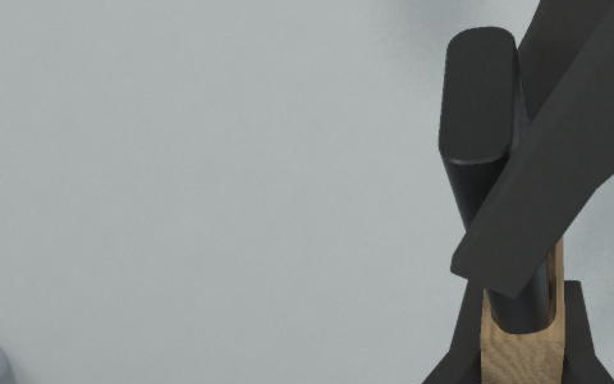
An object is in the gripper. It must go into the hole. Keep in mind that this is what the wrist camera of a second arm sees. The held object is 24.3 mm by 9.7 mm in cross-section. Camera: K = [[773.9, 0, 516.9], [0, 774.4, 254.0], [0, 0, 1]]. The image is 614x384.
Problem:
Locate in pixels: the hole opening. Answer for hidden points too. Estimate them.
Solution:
[524, 276]
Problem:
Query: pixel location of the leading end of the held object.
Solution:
[522, 275]
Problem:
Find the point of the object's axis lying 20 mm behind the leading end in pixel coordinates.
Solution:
[507, 213]
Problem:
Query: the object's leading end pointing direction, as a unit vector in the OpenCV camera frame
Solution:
[0.13, 0.53, 0.84]
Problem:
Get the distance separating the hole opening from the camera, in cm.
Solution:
14.6 cm
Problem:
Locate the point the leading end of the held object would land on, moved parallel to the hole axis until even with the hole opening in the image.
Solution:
[522, 286]
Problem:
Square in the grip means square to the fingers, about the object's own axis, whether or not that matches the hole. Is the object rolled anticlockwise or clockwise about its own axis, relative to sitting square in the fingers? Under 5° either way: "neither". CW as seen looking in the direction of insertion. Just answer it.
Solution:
neither
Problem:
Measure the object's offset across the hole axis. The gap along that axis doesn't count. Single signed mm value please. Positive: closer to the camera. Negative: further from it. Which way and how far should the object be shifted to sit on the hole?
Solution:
-2.4
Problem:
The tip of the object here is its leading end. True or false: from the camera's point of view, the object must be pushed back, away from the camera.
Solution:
True
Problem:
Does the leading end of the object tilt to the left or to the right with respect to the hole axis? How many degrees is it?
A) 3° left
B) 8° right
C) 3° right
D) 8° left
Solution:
B
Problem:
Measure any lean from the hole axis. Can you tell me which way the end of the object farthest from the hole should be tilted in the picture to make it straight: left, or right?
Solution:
Right
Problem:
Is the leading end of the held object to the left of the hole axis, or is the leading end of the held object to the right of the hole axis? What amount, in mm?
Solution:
Left, 0.4 mm
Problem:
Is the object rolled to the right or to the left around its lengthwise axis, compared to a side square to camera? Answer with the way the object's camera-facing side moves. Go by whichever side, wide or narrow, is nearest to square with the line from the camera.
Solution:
Left
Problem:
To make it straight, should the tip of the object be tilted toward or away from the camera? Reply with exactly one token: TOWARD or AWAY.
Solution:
TOWARD
